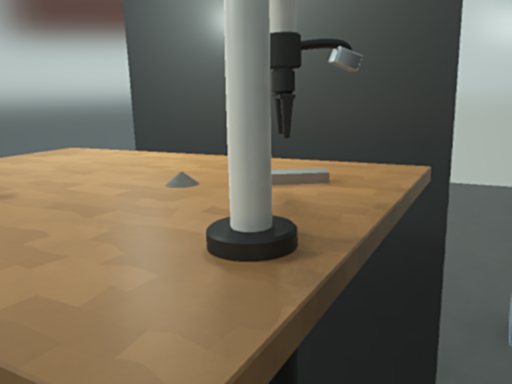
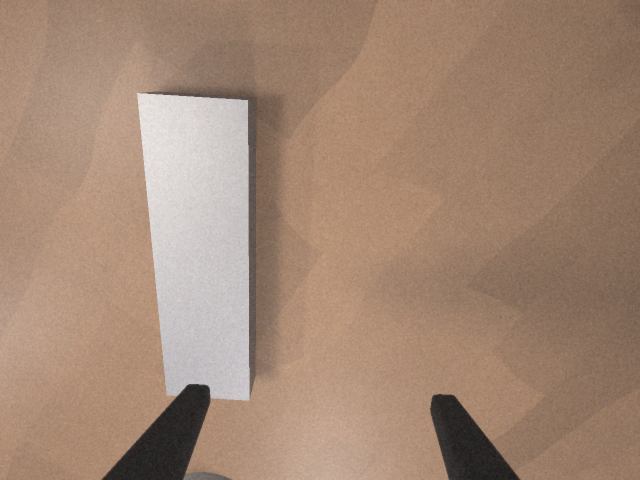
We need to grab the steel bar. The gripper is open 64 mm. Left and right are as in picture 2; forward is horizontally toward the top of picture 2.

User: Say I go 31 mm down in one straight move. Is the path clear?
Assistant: Yes.
